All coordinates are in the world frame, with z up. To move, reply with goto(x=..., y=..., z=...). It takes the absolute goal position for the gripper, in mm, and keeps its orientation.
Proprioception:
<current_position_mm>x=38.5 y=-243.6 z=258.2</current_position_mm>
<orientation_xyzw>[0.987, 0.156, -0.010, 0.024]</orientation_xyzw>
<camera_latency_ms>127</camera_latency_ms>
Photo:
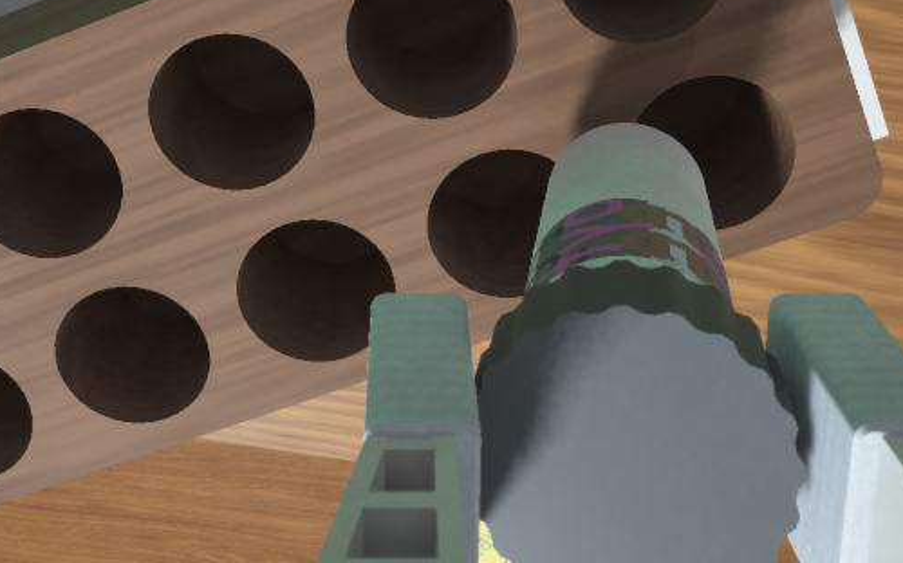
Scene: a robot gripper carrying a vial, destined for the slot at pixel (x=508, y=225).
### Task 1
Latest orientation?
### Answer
[0.987, 0.156, -0.010, 0.024]

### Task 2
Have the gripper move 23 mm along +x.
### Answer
goto(x=61.5, y=-243.6, z=258.2)

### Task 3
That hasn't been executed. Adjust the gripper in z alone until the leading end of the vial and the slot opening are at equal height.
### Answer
goto(x=38.5, y=-243.6, z=249.5)
